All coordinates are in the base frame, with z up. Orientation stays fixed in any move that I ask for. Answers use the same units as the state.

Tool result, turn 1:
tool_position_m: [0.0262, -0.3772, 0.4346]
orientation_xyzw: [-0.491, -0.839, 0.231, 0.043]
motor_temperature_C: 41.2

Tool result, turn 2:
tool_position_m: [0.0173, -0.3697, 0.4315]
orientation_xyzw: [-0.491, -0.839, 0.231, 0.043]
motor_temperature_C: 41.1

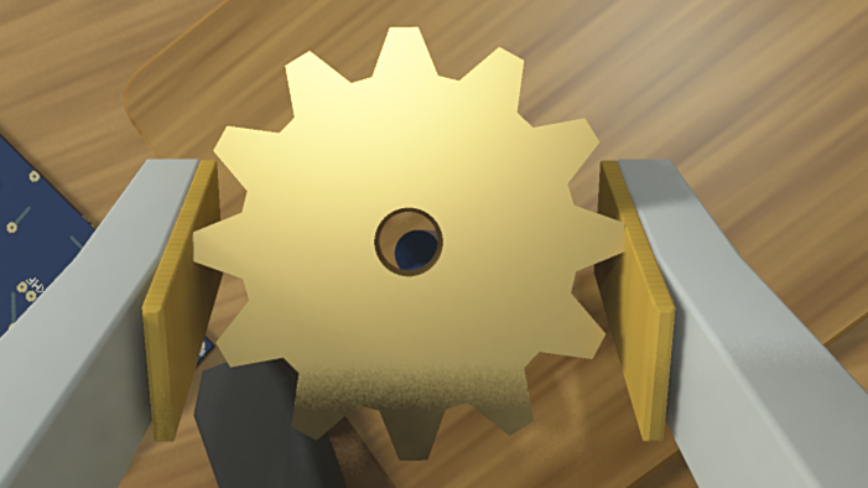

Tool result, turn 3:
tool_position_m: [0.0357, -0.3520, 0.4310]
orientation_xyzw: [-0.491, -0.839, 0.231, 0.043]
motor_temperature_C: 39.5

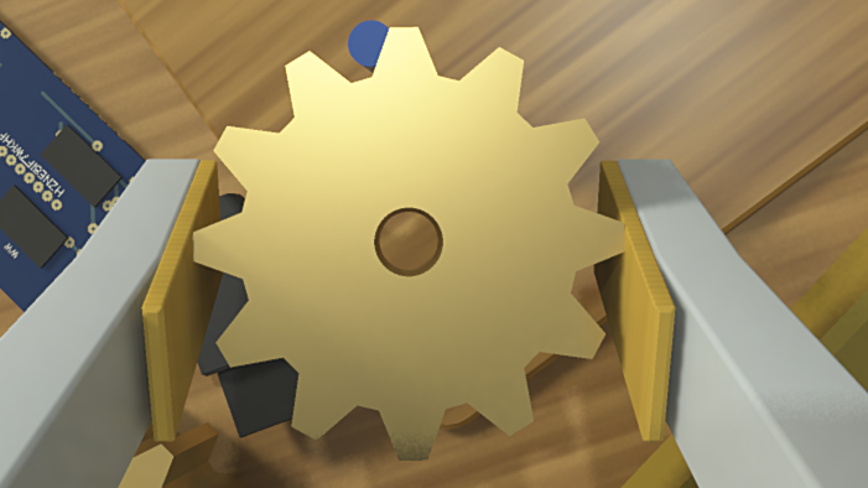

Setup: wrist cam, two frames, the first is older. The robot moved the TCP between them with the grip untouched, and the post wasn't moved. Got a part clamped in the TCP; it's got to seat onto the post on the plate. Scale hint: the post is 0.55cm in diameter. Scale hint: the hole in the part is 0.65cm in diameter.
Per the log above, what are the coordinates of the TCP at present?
[0.0357, -0.3520, 0.4310]
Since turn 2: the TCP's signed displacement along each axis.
[0.0184, 0.0177, -0.0005]
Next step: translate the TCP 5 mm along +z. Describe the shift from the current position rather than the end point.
[0.0000, 0.0000, 0.0050]
